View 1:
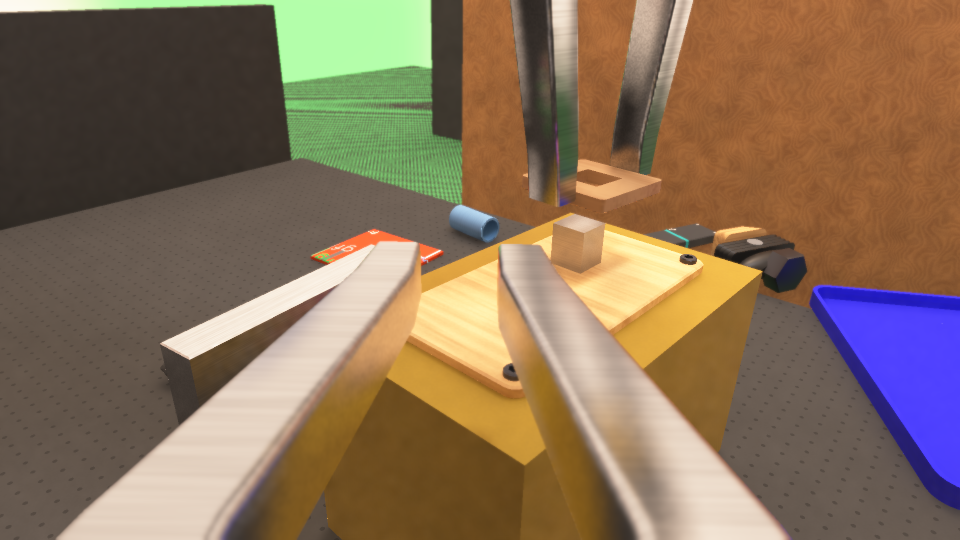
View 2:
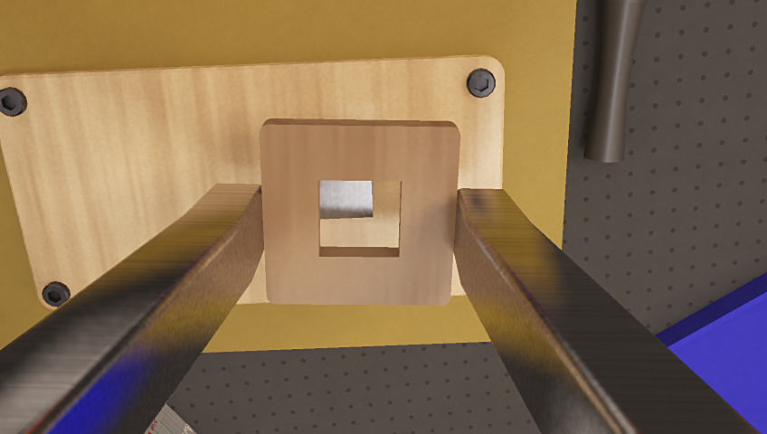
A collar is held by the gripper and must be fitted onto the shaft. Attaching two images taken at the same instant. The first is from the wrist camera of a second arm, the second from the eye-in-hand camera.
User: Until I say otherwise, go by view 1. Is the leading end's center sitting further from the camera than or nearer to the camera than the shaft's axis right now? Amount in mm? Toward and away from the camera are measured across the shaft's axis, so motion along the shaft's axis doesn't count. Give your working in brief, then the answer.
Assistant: View 1: leading end at (590, 190), shaft at (579, 223)
View 2: leading end at (359, 210), shaft at (339, 188)
Let g be the gap along the axis, d the offset away from view 1's camera, and s the offset to the right in view 1
s ≈ 2.9 mm
In view 1 it looks 12.2 mm out along the axis: 0.93 g + 0.36 d = 12.2
In view 2 it looks 3.7 mm out along the axis: 0.34 g - 0.64 d + 0.69 s = 3.7
Solving: g = 11.7 mm, d = 3.6 mm
Answer: further, 3.6 mm

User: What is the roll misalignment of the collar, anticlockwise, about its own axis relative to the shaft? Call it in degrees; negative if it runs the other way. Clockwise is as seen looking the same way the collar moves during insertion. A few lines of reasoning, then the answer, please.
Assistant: Across its leading end, its midline runs from (552, 178) to (633, 203)
Matched to the shaft, that would run from (550, 179) to (634, 202)
So it's rolled about 3° clockwise
Answer: -3

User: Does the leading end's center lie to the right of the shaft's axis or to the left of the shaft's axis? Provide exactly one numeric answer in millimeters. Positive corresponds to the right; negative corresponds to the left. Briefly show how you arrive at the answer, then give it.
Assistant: Leading end at (590, 190), shaft at (579, 223)
Gap along the axis ≈ 11.7 mm
Pushed straight on, it lands at (587, 220)
Its miss has a component of 8.0 px to the right
Scale that way ≈ 2.74 px/mm
Offset = 8.0 / 2.74 = 2.9 mm
Answer: 2.9

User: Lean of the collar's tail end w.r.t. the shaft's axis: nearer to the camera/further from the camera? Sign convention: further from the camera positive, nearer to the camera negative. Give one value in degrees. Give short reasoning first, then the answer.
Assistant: Leading end at (590, 190)
10 mm back along its center line: (593, 163)
If it were straight, that would be at (593, 163)
The difference has a component of 0.1 px further from the camera
At about 0.76 px/mm, that's 0.1 / 0.76 = 0.1 mm
Its tail end leans asin(0.1 / 10) = 1° that way, so its leading end points nearer to the camera
Answer: 1

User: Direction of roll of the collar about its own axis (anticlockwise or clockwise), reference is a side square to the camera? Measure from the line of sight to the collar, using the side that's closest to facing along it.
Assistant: clockwise
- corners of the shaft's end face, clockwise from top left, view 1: (553, 223), (574, 213), (605, 223), (584, 233)
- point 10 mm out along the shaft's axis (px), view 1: (581, 197)
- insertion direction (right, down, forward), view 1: [-0.02, 0.90, 0.43]
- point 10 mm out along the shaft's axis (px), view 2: (336, 205)
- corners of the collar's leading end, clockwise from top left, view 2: (262, 117), (458, 120), (447, 294), (269, 292)
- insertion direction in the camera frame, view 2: [-0.01, -0.37, 0.93]
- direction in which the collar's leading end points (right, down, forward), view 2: [-0.02, -0.37, 0.93]
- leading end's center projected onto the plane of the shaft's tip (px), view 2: (360, 190)
